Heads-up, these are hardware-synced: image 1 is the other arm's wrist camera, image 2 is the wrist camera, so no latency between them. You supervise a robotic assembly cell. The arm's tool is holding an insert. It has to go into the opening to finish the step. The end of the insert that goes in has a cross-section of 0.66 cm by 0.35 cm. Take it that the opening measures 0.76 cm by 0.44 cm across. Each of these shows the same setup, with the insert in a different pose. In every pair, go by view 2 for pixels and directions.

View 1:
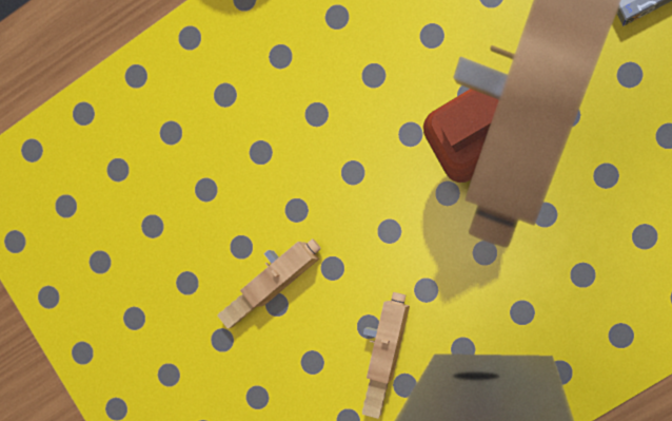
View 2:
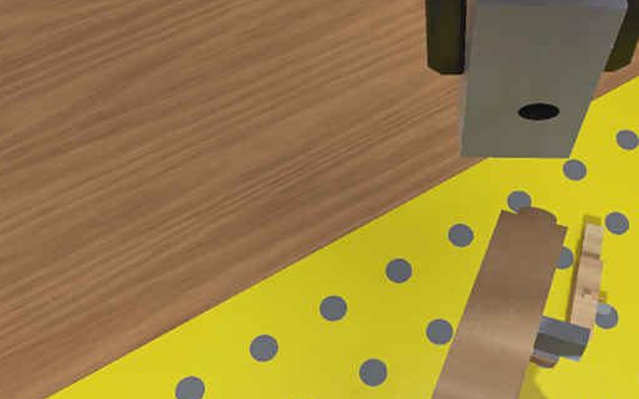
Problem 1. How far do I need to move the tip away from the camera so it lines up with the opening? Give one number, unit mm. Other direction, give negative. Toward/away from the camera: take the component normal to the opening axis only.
0.5

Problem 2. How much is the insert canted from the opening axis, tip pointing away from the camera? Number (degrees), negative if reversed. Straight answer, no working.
12

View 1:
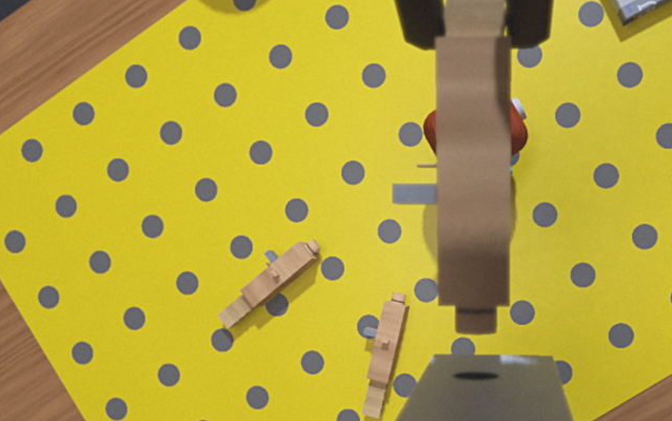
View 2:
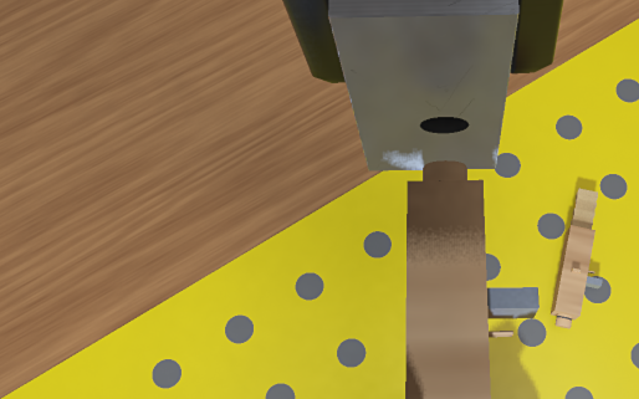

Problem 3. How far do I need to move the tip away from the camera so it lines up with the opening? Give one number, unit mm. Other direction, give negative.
0.0

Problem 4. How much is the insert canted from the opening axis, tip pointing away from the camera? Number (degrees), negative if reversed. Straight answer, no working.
0

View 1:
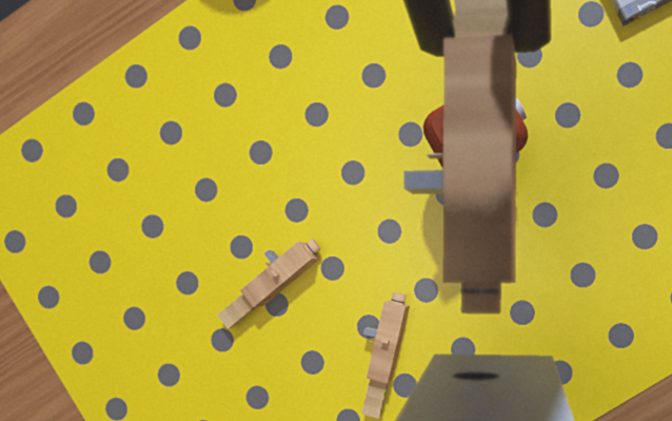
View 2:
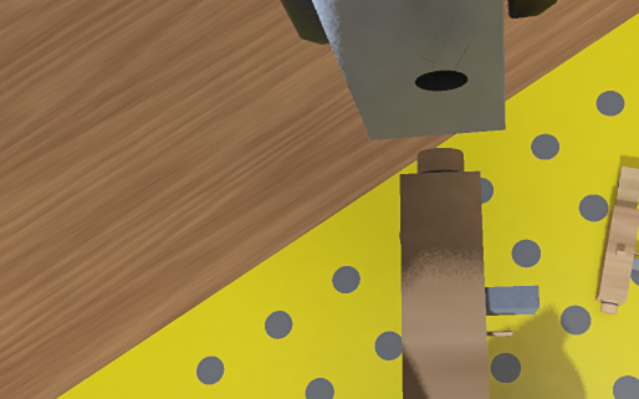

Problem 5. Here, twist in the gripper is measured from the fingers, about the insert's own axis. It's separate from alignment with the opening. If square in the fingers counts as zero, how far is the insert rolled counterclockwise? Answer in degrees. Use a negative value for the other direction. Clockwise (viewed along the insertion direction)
1

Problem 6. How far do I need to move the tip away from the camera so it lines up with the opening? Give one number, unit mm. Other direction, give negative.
-3.0

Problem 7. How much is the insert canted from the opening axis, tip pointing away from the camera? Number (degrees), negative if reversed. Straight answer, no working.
-6

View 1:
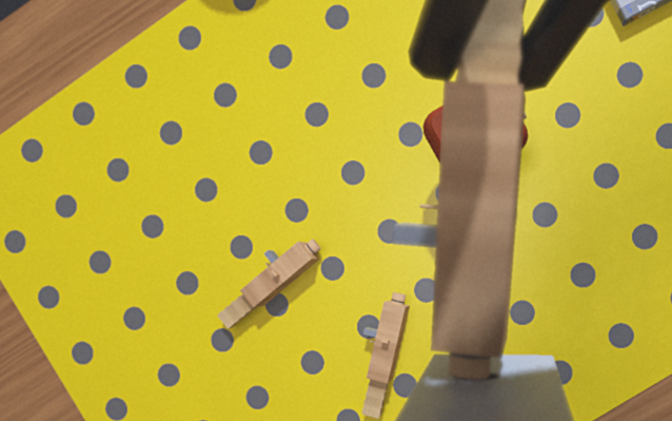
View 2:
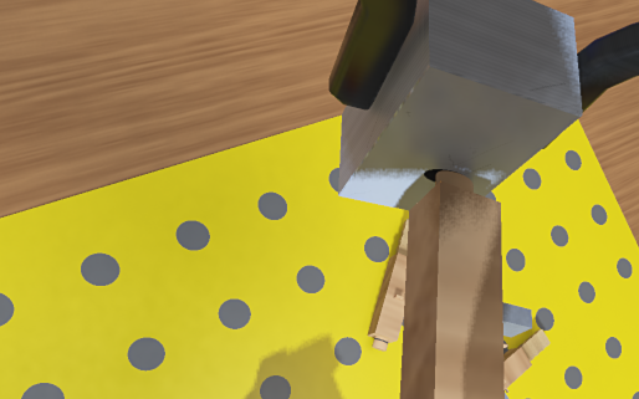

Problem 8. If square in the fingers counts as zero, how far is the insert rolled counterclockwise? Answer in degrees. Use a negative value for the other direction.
-31

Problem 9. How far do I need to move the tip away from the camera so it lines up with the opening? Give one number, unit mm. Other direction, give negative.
0.2

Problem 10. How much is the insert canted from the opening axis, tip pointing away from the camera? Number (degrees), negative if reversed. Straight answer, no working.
5

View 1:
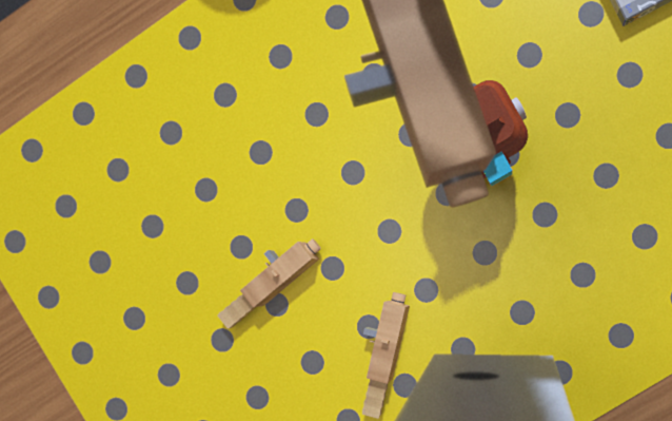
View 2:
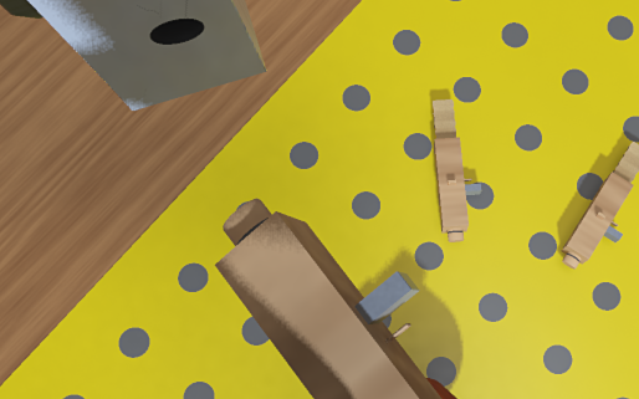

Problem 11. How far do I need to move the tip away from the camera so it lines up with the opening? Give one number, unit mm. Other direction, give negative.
-2.3

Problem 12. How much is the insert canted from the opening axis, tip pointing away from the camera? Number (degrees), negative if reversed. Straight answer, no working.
0

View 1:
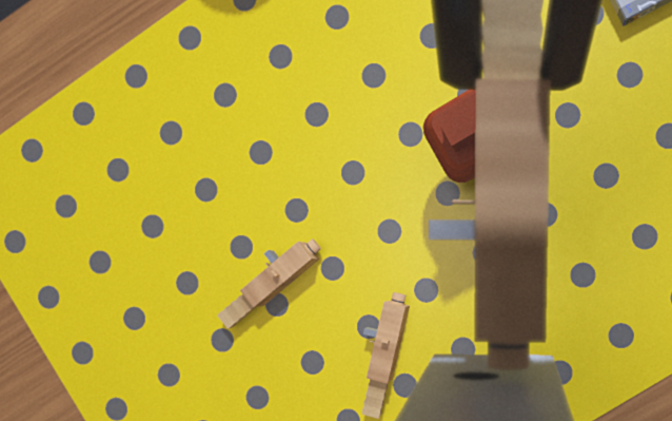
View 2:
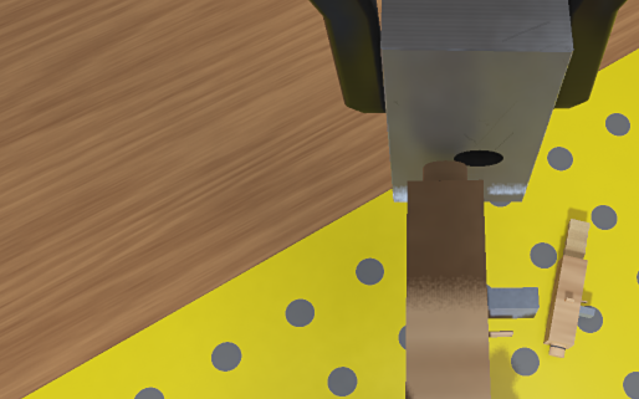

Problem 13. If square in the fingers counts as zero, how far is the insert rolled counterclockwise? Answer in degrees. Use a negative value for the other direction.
0

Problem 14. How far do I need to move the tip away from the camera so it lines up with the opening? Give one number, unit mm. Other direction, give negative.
0.7

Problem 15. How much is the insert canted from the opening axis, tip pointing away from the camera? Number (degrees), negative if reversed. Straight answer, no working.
-2
